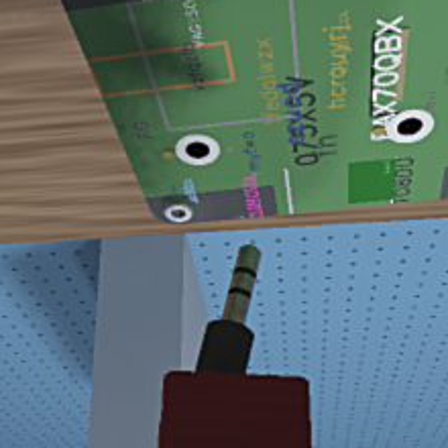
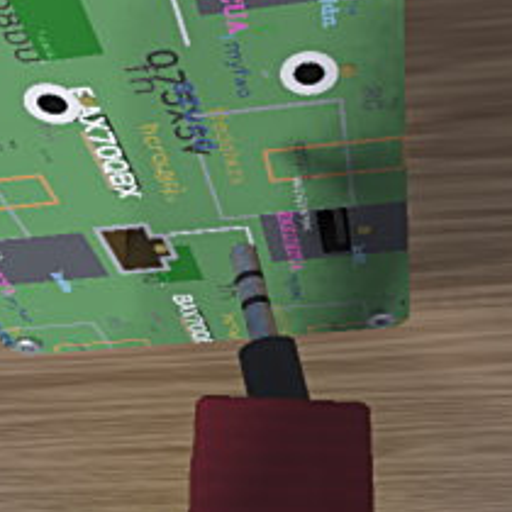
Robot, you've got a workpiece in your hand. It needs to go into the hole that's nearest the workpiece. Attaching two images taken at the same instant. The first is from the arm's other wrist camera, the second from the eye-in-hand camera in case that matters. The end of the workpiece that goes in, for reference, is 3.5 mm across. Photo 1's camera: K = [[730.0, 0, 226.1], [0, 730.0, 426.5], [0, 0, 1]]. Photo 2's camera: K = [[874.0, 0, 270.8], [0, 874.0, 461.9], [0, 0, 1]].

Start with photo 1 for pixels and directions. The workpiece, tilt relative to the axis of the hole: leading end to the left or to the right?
right

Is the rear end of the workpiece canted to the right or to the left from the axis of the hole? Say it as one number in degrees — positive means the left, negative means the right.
12.7
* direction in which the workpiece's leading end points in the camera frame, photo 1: [0.22, -0.92, 0.34]

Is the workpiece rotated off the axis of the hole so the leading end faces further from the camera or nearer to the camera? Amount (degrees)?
further, 1.0°

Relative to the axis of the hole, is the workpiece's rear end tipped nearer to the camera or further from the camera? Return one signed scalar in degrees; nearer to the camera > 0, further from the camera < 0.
1.0
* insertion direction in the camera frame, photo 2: [0.00, -0.94, 0.33]
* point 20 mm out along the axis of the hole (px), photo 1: (195, 255)
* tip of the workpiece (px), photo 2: (241, 248)
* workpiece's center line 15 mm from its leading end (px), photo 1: (228, 338)

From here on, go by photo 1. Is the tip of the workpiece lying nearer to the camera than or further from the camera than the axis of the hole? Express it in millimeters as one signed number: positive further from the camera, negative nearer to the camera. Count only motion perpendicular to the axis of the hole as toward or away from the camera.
-5.1

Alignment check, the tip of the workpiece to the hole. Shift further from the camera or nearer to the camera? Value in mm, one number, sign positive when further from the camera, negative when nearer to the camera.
5.1
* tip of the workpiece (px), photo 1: (251, 249)

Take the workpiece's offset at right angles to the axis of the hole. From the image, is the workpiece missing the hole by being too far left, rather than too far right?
No
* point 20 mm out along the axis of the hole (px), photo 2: (311, 208)
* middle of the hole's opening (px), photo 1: (197, 150)
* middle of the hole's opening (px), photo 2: (309, 73)
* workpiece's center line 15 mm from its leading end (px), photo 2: (268, 356)
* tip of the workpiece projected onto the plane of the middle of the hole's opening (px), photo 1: (249, 128)
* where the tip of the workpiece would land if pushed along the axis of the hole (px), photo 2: (243, 102)

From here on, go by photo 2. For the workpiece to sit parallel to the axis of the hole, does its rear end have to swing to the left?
yes

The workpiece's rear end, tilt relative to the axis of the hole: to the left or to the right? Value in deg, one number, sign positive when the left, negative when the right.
-12.7
